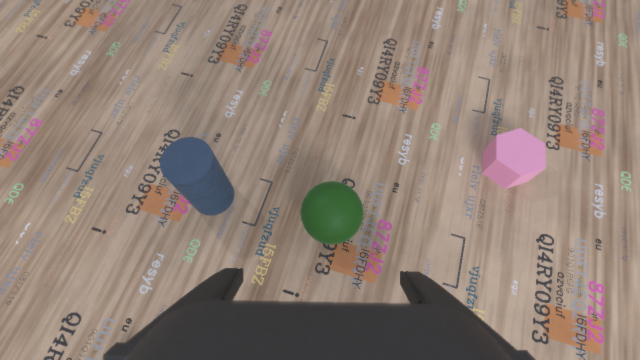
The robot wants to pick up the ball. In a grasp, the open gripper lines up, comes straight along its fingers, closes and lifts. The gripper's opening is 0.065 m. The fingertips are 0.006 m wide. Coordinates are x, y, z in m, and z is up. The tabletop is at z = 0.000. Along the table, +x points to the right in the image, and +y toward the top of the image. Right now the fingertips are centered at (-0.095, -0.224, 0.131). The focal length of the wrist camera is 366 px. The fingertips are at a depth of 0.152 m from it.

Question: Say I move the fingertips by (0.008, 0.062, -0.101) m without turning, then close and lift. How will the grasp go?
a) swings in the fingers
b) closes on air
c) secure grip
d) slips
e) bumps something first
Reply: c
